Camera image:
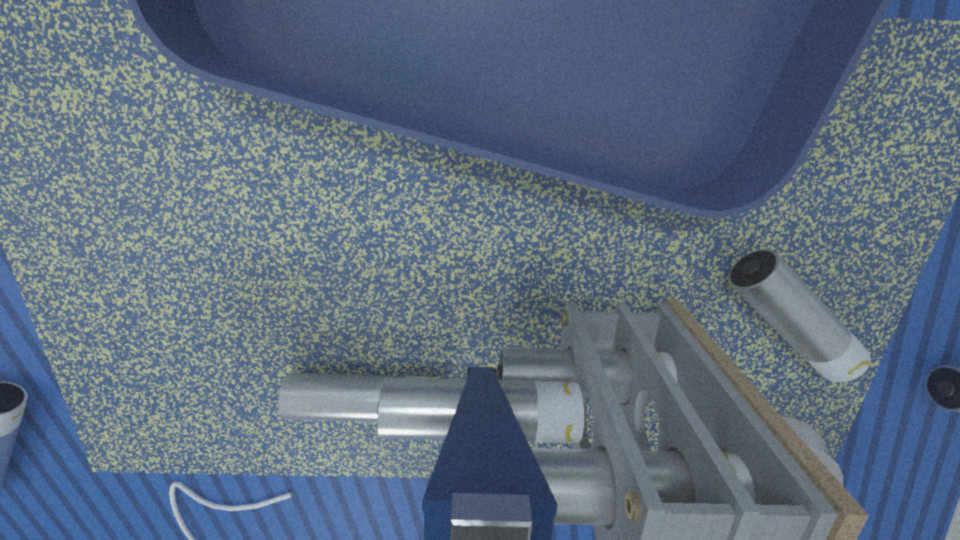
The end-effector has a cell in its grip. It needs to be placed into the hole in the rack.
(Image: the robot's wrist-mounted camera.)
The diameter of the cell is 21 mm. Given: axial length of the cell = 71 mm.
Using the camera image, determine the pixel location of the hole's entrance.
(584, 421)

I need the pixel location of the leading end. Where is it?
(577, 412)

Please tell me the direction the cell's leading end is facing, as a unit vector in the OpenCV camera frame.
[1.00, 0.03, 0.03]

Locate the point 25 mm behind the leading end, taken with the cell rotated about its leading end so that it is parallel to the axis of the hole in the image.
(508, 410)

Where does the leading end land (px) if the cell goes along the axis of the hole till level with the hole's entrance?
(584, 412)
